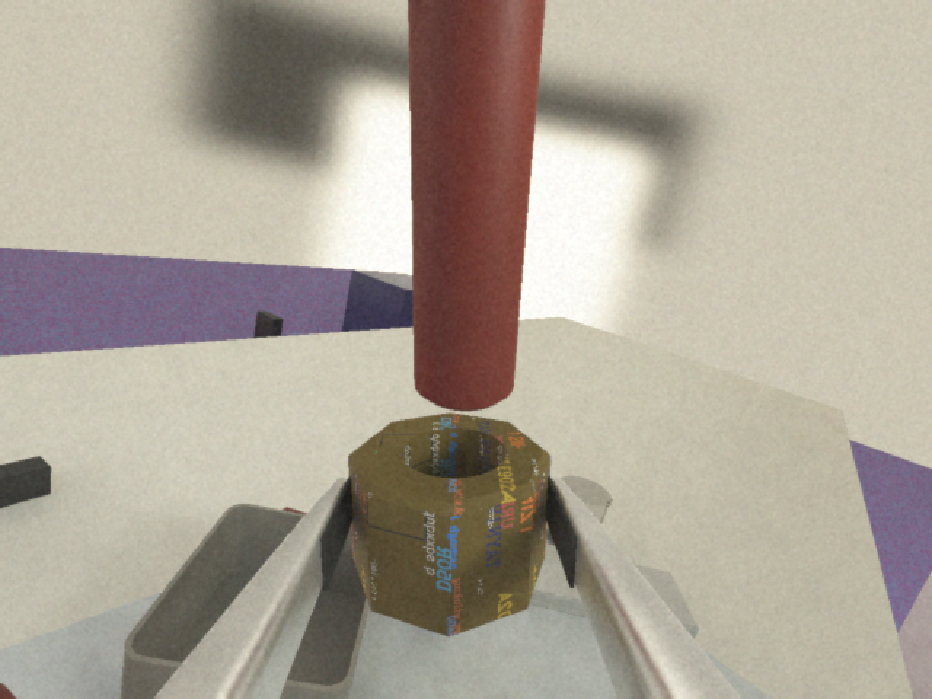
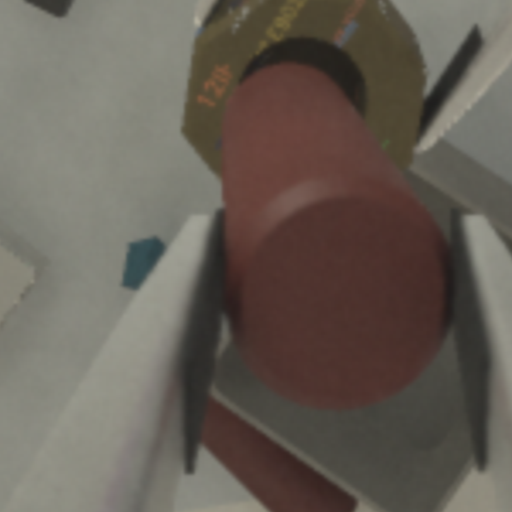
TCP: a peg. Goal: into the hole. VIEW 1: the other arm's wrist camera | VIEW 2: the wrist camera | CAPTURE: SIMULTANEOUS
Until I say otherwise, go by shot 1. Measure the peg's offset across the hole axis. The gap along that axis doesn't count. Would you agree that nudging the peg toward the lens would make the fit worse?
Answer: No
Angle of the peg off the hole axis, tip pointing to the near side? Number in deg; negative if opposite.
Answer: -10
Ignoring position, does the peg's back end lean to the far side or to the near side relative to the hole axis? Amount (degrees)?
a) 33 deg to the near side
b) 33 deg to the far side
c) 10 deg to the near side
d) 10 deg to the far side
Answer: c
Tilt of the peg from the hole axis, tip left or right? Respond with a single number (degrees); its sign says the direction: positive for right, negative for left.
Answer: -1
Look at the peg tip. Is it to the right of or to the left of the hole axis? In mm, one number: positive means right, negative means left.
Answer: 2.5
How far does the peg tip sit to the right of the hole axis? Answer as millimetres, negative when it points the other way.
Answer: 2.5
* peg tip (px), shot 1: (463, 387)
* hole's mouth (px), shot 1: (454, 450)
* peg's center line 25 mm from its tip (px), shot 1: (466, 304)
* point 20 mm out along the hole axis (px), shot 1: (454, 384)
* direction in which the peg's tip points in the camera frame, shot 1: [-0.03, 0.91, 0.42]
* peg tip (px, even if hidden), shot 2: (287, 127)
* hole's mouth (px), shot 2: (301, 100)
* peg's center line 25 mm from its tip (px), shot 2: (295, 150)
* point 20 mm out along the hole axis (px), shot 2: (300, 130)
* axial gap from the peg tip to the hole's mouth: 18.7 mm
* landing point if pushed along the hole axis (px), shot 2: (289, 99)
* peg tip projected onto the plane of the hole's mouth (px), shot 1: (462, 448)
